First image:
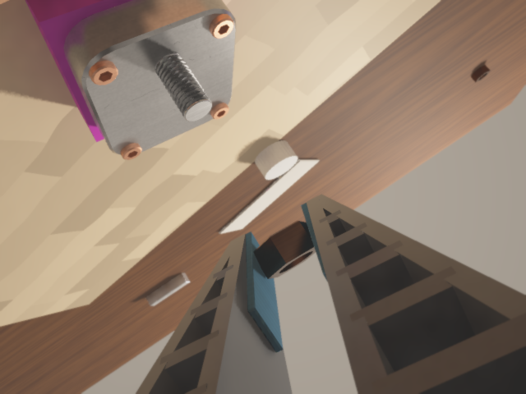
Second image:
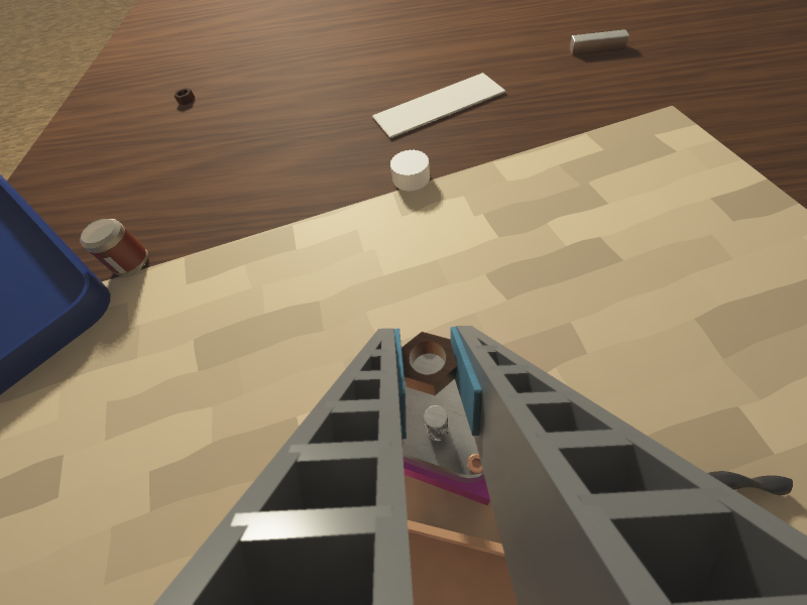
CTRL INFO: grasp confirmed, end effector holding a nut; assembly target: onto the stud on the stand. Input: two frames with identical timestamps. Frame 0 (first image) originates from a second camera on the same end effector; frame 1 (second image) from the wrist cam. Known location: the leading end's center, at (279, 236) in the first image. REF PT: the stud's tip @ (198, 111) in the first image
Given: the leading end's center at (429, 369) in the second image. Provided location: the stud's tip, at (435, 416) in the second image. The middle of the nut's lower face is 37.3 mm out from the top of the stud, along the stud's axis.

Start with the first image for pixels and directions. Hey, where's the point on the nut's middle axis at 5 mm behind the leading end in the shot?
(291, 255)
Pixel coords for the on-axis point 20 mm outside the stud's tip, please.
(240, 175)
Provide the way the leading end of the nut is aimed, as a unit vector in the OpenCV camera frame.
[-0.52, -0.81, 0.28]
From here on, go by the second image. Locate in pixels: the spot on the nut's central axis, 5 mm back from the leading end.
(427, 360)
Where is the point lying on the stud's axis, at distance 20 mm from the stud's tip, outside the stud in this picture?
(432, 394)
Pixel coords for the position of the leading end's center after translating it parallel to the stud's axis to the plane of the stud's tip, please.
(435, 415)
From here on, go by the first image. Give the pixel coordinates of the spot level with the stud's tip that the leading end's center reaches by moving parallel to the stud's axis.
(199, 111)
